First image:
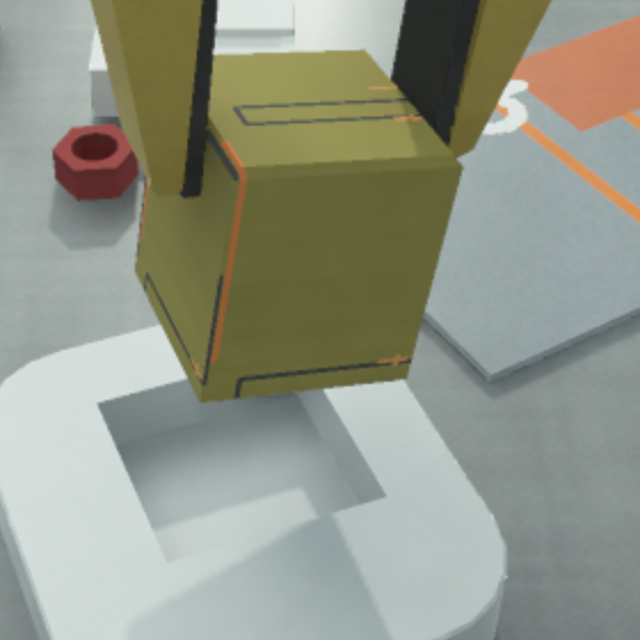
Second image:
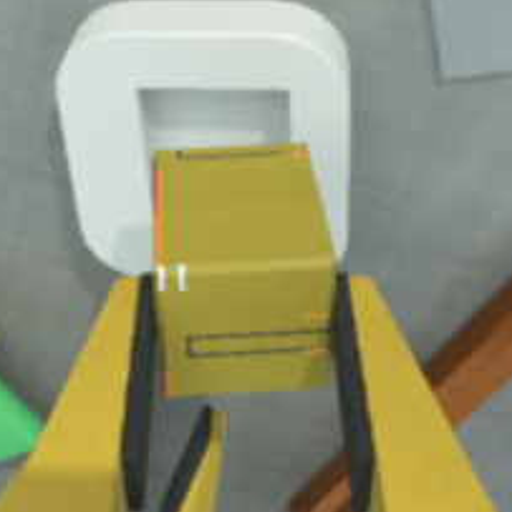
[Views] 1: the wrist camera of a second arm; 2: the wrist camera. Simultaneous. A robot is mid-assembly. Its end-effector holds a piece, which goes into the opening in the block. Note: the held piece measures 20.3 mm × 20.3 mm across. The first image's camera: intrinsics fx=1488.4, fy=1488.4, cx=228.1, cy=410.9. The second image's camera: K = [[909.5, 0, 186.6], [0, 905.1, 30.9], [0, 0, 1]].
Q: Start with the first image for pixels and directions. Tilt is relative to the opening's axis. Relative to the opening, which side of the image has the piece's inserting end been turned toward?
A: Left

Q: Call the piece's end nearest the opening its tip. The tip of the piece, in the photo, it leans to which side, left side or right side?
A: left

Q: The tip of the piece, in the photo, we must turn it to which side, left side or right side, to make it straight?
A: right

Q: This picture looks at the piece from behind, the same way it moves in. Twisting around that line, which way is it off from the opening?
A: Clockwise.

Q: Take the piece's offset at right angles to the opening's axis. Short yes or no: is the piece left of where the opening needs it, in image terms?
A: No

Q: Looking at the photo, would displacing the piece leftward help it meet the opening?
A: Yes

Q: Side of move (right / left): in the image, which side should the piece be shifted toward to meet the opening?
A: Left

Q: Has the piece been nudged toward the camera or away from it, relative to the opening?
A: Away from it

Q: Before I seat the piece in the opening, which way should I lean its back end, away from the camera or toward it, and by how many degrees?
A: Toward the camera, by 6 degrees.

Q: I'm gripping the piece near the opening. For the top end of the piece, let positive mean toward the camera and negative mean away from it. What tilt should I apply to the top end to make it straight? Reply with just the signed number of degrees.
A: 6
